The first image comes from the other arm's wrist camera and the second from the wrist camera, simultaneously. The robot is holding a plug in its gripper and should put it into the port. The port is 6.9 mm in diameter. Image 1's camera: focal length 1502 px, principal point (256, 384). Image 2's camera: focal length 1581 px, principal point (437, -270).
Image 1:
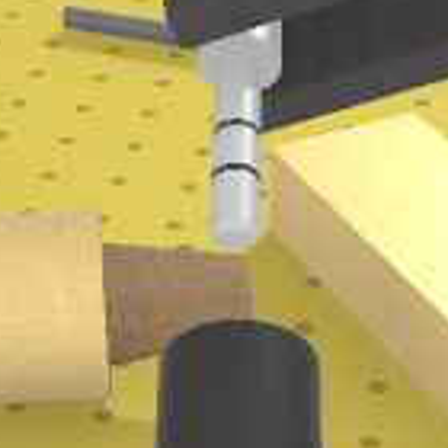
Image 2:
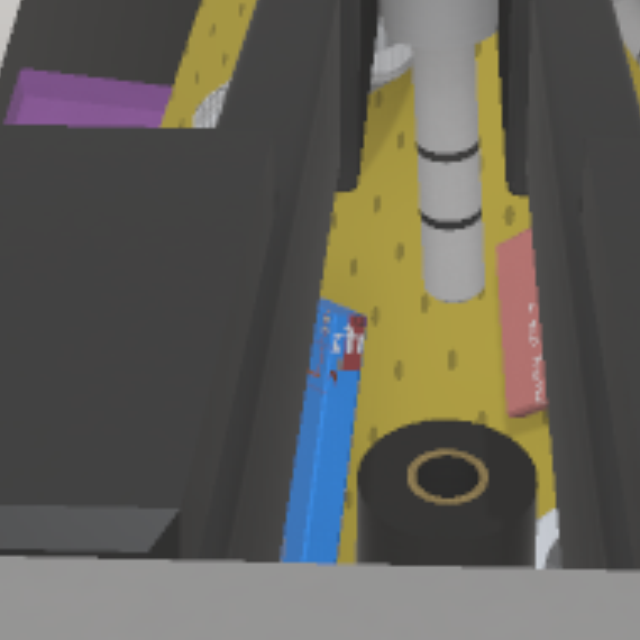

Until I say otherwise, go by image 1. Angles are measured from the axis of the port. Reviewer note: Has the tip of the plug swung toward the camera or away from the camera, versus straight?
The tip has swung 4° away from the camera.

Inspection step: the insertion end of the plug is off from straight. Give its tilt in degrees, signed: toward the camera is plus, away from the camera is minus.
-4°

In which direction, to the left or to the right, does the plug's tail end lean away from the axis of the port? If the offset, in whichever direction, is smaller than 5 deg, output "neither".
neither

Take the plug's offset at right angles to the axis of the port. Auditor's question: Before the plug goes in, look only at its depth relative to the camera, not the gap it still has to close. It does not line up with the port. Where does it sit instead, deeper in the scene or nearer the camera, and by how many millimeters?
Deeper in the scene, 0.8 mm
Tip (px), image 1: (234, 240)
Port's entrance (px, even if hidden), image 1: (239, 369)
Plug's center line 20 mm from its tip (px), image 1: (237, 120)
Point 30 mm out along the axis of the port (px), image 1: (242, 183)
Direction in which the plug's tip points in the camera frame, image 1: [-0.01, 0.85, -0.53]
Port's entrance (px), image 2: (447, 476)
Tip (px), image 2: (454, 291)
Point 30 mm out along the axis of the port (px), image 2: (453, 217)
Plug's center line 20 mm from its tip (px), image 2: (446, 115)
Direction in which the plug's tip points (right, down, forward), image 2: [0.04, 0.97, 0.24]
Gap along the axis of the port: 21.0 mm
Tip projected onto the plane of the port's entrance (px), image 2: (450, 469)
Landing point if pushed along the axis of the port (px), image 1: (232, 373)
